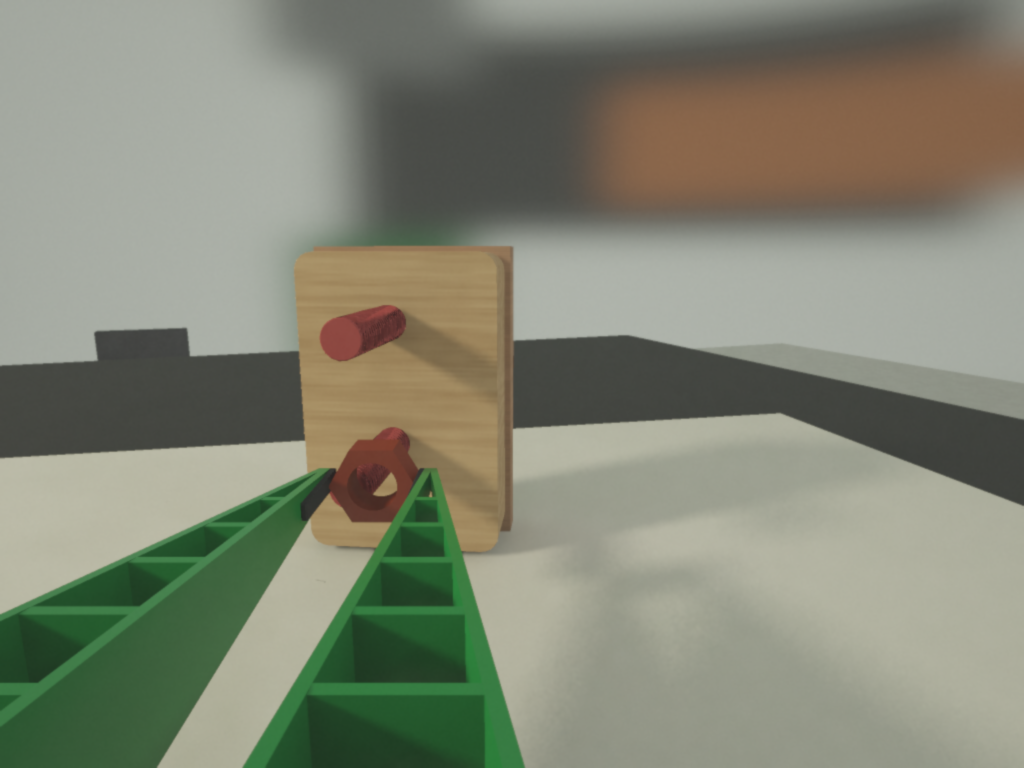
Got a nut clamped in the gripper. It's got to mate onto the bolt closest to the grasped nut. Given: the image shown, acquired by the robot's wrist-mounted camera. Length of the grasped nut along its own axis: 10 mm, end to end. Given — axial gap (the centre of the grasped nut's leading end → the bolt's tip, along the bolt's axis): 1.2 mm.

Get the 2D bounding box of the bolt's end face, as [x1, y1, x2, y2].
[328, 470, 368, 509]
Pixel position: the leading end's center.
(380,473)
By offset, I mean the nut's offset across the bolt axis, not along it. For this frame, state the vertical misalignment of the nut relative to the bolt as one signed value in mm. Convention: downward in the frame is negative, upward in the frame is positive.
+5.4 mm
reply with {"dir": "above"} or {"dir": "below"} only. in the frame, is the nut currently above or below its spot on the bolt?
{"dir": "above"}
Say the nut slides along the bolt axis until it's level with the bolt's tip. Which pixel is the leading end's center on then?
(381,472)
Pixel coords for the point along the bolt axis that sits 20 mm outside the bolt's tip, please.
(320,519)
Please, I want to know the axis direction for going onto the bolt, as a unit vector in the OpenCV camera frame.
[0.09, -0.19, 0.98]
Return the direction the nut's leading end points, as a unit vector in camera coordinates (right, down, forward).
[0.00, -0.19, 0.98]
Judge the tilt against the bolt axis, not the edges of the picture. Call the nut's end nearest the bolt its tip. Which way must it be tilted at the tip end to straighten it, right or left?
right
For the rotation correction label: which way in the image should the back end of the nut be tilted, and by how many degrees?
Left, 5°
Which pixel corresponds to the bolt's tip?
(348,490)
